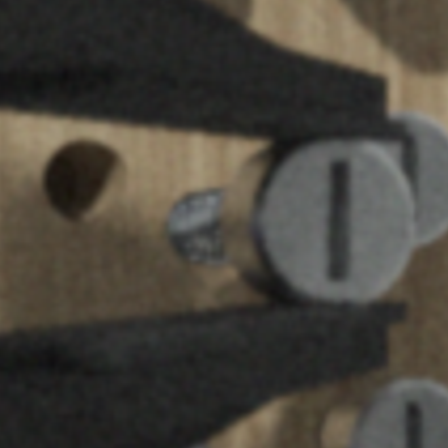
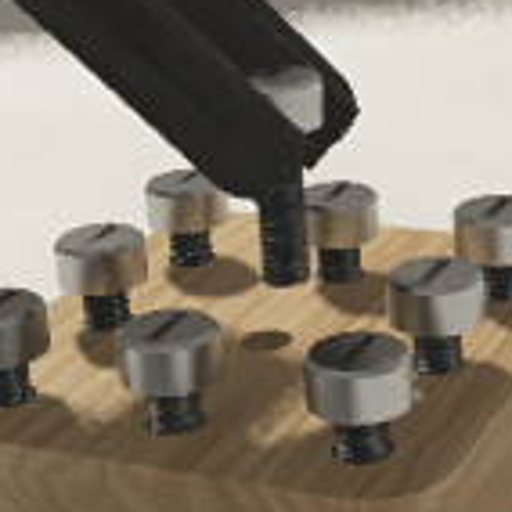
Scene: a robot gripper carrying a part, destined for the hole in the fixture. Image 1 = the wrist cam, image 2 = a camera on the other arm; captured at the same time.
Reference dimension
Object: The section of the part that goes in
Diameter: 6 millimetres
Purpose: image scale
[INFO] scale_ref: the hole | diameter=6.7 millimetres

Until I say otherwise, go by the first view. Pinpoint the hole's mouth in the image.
(86, 181)
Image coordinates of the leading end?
(202, 227)
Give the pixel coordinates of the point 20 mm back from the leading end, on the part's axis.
(309, 222)
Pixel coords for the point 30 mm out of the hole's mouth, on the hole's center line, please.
(233, 169)
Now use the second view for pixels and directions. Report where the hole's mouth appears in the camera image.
(265, 340)
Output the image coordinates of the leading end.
(287, 279)
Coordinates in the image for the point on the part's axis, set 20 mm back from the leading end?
(273, 115)
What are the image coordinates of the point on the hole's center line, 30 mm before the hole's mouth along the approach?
(247, 104)
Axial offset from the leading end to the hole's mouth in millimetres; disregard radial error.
10.1 mm
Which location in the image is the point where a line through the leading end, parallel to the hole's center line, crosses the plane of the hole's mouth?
(292, 358)
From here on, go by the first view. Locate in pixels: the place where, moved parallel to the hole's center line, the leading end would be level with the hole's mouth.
(156, 228)
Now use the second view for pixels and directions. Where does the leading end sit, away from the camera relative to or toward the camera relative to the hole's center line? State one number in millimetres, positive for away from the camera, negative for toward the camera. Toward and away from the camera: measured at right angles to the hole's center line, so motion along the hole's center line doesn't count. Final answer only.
-5.9
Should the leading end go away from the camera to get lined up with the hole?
yes
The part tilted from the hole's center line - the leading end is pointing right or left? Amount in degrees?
right, 0.3°
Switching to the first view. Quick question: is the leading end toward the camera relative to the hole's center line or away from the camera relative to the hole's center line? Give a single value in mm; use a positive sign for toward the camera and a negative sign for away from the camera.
-5.3
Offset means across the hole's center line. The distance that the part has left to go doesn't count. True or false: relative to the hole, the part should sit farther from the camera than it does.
False
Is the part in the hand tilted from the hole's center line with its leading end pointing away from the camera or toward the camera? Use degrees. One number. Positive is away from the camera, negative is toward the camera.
0.8
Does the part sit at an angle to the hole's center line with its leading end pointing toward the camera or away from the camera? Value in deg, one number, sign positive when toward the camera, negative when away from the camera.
-0.8
